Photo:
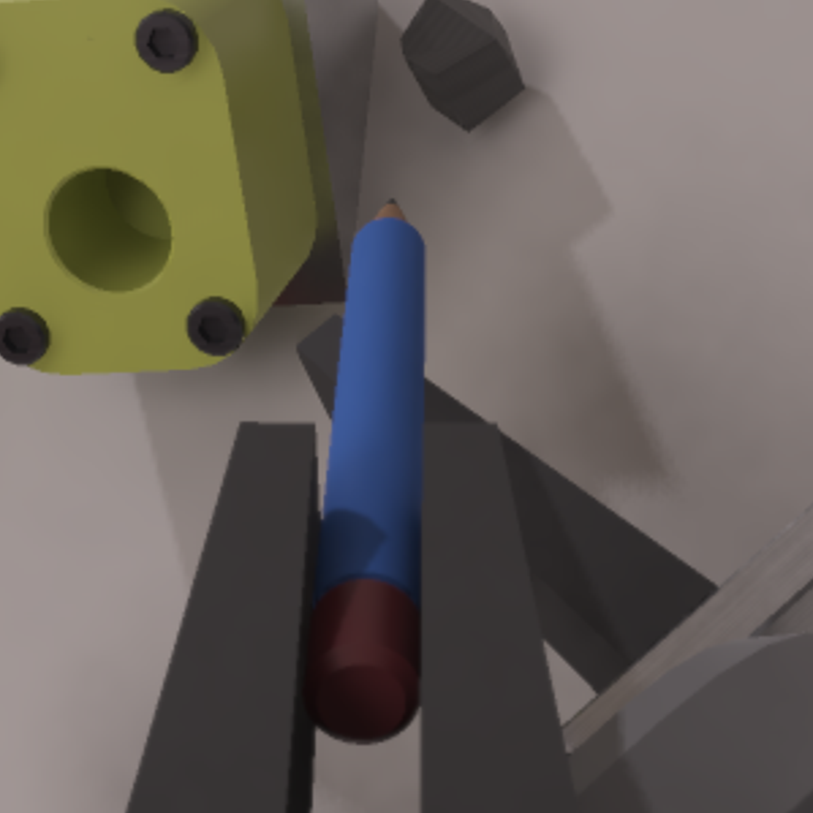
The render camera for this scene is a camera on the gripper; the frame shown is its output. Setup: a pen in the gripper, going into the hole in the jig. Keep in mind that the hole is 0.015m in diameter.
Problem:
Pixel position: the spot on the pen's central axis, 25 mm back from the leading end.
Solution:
[387, 277]
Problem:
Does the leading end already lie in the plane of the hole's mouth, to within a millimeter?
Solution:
Yes
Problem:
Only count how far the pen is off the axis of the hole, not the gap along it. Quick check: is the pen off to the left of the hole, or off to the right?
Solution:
It's off to the right.
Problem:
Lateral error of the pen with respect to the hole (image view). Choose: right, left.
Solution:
Right
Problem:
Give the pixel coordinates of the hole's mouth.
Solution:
[108, 232]
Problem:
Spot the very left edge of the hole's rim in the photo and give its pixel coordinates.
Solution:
[47, 229]
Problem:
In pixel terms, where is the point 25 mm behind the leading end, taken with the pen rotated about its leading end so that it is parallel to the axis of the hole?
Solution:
[341, 273]
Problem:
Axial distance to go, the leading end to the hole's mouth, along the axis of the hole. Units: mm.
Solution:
0.2 mm
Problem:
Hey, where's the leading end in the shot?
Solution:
[391, 201]
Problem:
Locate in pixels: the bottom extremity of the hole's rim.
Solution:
[113, 293]
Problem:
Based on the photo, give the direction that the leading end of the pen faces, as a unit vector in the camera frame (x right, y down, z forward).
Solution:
[-0.01, -0.42, 0.91]
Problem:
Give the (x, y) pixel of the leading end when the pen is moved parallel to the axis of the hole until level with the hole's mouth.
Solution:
[392, 200]
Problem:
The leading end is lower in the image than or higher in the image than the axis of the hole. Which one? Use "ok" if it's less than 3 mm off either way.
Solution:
Higher
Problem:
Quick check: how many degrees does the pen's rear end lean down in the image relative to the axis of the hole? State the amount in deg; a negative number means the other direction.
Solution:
1
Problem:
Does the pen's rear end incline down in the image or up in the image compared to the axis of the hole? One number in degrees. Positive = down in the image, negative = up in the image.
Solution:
1
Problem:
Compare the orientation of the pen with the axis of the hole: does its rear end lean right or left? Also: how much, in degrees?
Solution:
11 deg right
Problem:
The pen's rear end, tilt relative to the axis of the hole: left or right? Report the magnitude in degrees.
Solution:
11 deg right
